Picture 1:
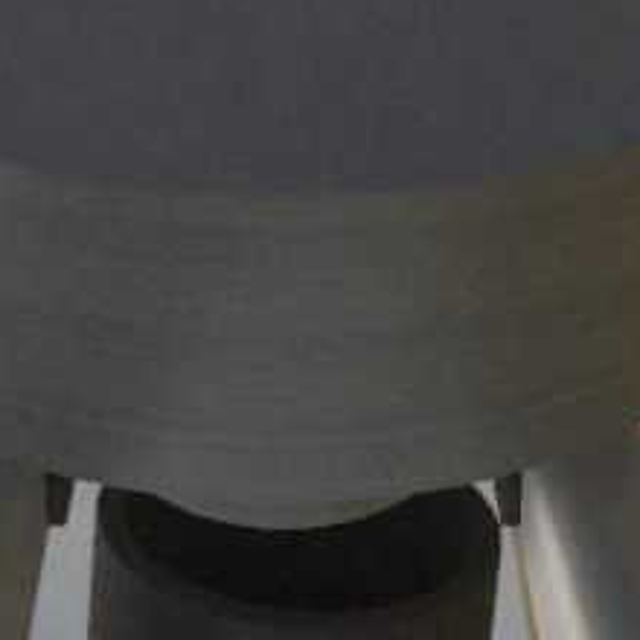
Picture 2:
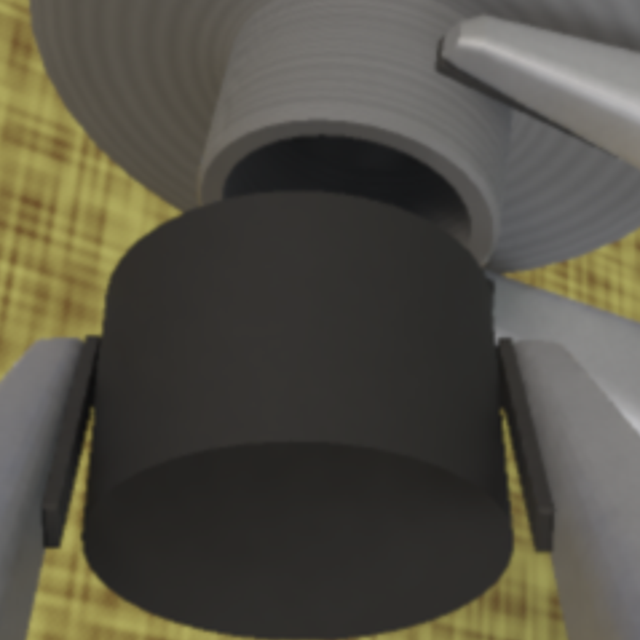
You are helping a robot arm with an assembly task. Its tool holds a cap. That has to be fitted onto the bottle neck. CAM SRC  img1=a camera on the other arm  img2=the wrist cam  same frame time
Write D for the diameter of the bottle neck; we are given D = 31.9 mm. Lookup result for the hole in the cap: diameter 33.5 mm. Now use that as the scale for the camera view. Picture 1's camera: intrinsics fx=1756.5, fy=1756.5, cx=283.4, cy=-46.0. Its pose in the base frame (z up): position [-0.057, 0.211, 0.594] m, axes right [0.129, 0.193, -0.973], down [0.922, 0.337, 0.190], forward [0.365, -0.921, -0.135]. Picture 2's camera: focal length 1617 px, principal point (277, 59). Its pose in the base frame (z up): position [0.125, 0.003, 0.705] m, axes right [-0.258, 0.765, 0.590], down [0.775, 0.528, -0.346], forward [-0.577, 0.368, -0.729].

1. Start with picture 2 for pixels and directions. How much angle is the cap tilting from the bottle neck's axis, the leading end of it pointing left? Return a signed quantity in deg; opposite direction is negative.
9
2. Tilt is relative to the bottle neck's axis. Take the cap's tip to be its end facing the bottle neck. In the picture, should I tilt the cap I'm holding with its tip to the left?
No
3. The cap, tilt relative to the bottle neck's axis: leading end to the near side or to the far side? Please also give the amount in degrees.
1 degree to the far side
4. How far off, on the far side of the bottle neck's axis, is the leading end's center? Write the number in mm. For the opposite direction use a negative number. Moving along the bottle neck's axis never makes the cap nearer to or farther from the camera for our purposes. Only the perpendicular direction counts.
0.4
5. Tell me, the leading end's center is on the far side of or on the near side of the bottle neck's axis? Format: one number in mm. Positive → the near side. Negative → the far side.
-0.4
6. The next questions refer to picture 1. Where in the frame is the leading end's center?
(299, 510)
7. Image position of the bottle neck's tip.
(283, 418)
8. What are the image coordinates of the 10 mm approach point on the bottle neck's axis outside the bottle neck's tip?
(283, 510)
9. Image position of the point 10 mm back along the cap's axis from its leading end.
(290, 606)
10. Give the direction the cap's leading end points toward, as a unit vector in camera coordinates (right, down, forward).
[0.08, -0.98, -0.20]
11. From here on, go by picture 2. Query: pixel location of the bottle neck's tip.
(345, 217)
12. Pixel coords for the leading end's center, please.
(298, 309)
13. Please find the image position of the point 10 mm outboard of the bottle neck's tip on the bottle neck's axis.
(330, 296)
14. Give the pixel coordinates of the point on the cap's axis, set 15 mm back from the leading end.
(297, 444)
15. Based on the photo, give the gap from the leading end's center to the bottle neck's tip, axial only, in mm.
12.0
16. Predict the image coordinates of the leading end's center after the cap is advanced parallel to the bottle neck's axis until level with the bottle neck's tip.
(317, 214)
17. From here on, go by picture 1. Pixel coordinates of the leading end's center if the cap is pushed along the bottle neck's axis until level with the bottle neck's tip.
(299, 402)
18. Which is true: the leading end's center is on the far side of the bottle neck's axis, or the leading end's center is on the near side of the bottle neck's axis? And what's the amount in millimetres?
2.5 mm to the far side
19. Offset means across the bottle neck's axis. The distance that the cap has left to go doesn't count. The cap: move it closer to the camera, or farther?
Closer
